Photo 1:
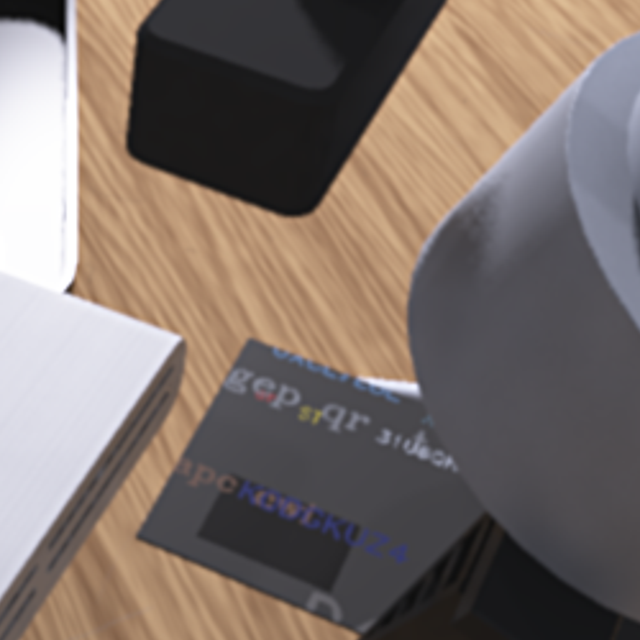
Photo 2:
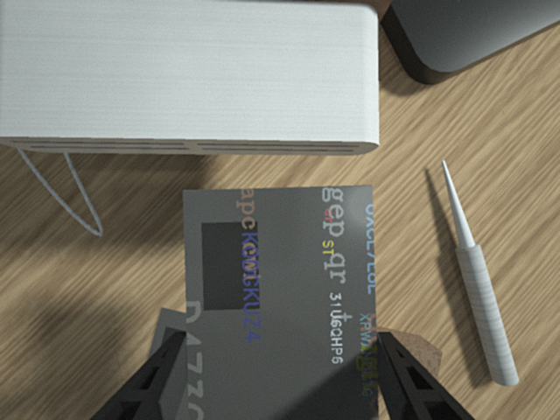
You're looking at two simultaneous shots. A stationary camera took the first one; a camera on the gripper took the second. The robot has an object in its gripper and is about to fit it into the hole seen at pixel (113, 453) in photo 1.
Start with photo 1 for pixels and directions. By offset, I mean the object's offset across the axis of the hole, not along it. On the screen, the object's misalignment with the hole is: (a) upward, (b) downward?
(a) upward
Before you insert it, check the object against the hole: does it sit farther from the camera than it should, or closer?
Closer
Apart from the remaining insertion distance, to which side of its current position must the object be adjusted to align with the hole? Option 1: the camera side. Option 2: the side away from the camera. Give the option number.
2
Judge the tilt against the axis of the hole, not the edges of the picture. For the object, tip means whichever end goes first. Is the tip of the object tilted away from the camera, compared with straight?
No
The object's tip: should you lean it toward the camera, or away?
away
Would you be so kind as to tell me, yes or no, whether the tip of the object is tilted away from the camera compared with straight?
No
